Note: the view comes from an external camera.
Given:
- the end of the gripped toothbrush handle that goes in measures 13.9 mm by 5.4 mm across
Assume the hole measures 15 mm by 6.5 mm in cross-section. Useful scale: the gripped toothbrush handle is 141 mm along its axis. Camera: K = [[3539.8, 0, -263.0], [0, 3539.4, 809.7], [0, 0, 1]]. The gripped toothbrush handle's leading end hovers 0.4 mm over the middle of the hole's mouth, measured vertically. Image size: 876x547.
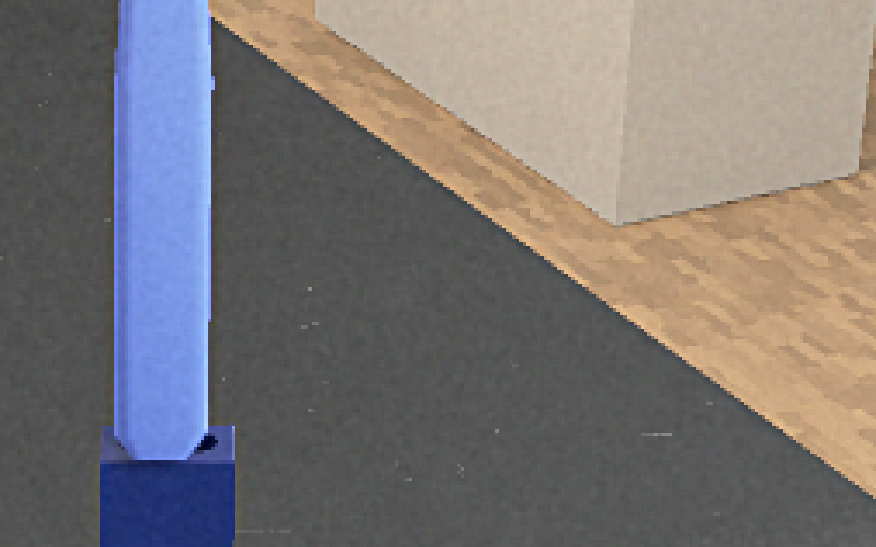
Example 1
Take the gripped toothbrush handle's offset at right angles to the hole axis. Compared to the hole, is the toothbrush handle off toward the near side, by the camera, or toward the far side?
Toward the near side, 5.7 mm.
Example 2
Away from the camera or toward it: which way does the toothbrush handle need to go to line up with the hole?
away
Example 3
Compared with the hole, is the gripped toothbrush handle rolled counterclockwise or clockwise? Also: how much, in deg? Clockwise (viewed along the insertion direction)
Counterclockwise, 2°
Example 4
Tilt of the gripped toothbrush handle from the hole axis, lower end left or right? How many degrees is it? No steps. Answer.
0°
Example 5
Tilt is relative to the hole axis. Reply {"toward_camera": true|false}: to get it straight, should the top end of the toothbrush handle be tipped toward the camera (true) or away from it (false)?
{"toward_camera": true}
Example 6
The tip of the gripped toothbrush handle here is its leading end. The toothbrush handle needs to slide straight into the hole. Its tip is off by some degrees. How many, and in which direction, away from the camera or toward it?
8 degrees, toward the camera.
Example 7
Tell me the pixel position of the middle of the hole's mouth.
(168, 441)
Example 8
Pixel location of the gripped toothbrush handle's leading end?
(159, 457)
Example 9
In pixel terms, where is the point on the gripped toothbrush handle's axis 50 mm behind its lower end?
(162, 130)
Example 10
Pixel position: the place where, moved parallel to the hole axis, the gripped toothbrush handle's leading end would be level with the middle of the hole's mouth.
(159, 459)
